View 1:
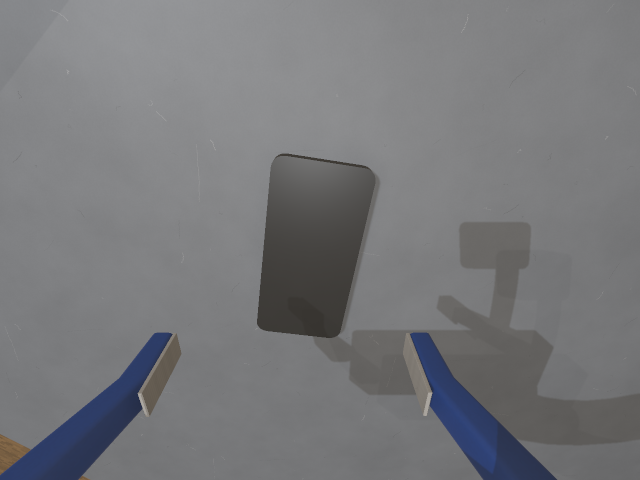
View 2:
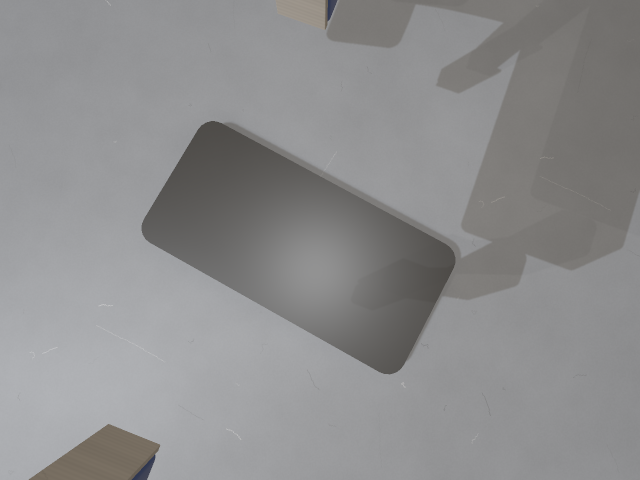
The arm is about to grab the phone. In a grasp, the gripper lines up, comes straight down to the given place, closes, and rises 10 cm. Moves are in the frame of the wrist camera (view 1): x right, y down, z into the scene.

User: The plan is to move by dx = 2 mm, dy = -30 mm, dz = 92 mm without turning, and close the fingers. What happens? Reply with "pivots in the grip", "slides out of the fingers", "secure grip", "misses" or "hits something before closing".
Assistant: secure grip
